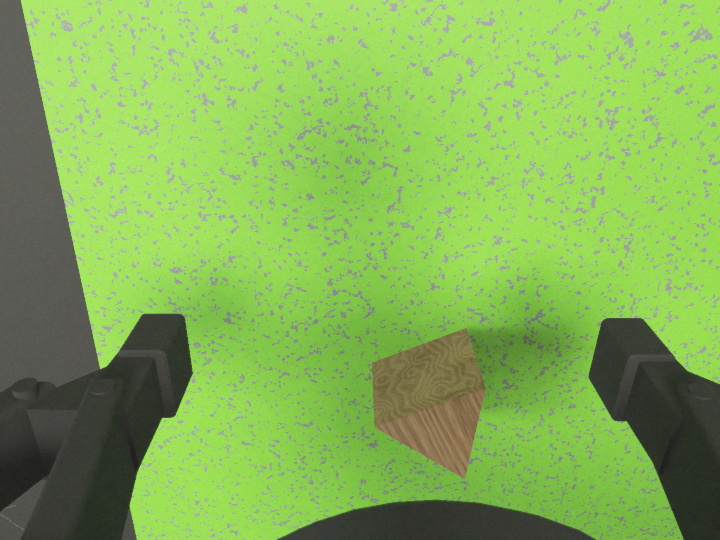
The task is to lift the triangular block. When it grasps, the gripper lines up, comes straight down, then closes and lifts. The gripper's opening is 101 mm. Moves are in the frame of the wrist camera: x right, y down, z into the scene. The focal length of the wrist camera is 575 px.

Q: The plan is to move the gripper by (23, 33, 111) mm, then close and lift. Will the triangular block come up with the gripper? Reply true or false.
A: true
